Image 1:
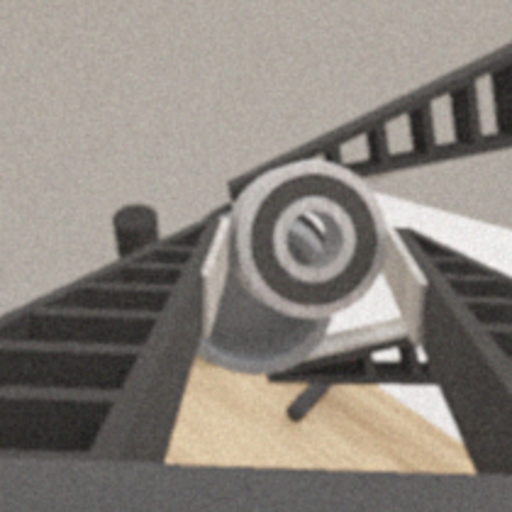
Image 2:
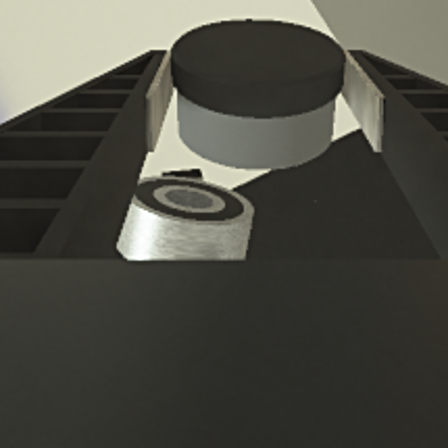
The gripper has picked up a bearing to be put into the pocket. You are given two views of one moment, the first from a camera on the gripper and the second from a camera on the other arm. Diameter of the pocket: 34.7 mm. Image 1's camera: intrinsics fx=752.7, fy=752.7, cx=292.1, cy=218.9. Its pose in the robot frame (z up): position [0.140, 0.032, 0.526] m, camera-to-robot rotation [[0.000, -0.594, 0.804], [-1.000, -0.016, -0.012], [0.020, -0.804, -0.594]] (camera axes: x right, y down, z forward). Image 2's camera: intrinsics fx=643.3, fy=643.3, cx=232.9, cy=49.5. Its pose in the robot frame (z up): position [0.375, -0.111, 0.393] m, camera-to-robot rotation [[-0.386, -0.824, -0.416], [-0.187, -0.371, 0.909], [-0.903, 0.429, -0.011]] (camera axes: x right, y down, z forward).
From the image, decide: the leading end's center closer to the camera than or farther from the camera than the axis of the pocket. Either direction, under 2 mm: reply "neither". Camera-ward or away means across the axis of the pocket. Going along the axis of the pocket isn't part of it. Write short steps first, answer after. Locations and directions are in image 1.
Image 1: leading end at (298, 238), pocket at (254, 299)
Image 2: leading end at (189, 198), pocket at (255, 128)
Let g be the gap along the axis, d the offset away from image 1's camera, and s the offset to the right in image 1
s ≈ 10.2 mm
In image 1 it looks -15.4 mm out along the axis: 0.32 g + 0.95 d - 0.08 s = -15.4
In image 2 it looks 18.6 mm out along the axis: 0.88 g - 0.13 d + 0.47 s = 18.6
Solving: g = 12.8 mm, d = -19.7 mm
Final answer: Closer
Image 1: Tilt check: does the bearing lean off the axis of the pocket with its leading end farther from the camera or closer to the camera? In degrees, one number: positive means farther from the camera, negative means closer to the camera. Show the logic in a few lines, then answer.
Leading end at (298, 238)
10 mm back along its center line: (310, 239)
If it were straight, that would be at (299, 249)
The difference has a component of 9.7 px closer to the camera
At about 4.4 px/mm, that's 9.7 / 4.4 = 2.2 mm
Its tail end leans asin(2.2 / 10) = 13° that way, so its leading end points farther from the camera
Final answer: 13
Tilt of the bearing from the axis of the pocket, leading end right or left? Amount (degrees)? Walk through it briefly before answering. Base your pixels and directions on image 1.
Leading end at (298, 238)
10 mm back along its center line: (310, 239)
If it were straight, that would be at (299, 249)
The difference has a component of 10.5 px right
At about 4.53 px/mm, that's 10.5 / 4.53 = 2.3 mm
Its tail end leans asin(2.3 / 10) = 13° that way, so its leading end points left
Final answer: 13° left
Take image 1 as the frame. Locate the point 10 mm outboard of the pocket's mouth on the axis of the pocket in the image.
(252, 312)
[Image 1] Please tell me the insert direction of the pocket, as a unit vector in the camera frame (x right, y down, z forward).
[-0.01, -0.21, 0.98]
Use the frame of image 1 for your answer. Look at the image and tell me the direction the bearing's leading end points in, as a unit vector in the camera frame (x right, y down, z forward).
[-0.25, 0.00, 0.97]
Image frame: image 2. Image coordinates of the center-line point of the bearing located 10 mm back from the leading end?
(182, 235)
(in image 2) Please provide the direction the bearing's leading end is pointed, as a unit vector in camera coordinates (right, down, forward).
[0.18, -0.98, -0.10]
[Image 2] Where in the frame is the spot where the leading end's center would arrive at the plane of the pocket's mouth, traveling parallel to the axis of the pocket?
(189, 155)
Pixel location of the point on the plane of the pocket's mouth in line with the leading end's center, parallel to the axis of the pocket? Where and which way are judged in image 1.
(297, 226)
